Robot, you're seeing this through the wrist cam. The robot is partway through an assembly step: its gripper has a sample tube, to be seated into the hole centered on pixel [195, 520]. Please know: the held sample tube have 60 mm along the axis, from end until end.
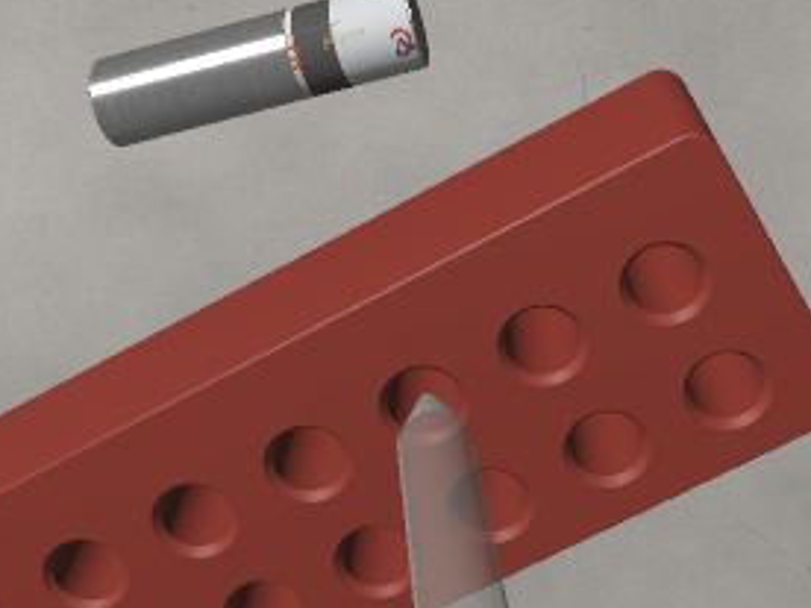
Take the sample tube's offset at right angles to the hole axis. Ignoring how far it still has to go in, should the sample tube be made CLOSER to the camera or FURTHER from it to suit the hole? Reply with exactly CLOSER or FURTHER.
FURTHER

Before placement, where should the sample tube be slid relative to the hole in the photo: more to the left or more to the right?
It should be slid more to the left.

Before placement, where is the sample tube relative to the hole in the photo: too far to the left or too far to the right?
It's too far to the right.

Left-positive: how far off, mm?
-29.5 mm

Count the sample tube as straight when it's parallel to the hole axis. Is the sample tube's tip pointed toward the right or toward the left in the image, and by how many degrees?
Toward the left, 8°
